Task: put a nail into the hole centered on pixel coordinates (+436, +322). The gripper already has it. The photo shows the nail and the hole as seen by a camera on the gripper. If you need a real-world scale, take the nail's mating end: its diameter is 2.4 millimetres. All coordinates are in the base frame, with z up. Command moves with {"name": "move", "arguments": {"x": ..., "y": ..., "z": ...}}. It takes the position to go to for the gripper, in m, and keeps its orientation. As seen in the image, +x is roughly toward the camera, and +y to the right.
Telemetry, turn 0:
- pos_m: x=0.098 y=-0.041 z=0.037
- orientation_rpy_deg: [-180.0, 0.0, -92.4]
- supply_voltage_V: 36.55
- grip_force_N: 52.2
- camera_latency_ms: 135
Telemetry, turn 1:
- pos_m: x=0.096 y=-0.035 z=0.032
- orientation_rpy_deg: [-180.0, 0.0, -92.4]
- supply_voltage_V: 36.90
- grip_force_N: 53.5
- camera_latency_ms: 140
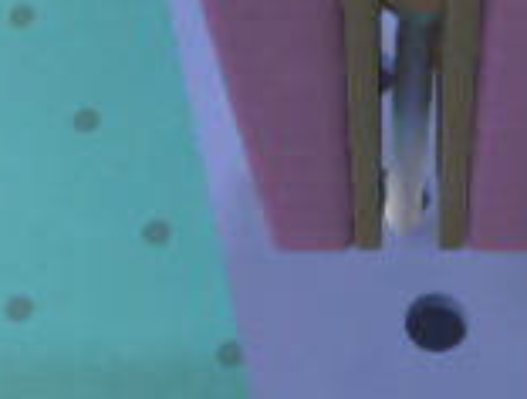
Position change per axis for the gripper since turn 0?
x=-0.002 y=0.006 z=-0.005
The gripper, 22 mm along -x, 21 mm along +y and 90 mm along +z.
{"name": "move", "arguments": {"x": 0.074, "y": -0.014, "z": 0.122}}
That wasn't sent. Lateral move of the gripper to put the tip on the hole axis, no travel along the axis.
{"name": "move", "arguments": {"x": 0.102, "y": -0.033, "z": 0.032}}
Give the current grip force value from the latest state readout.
53.5 N
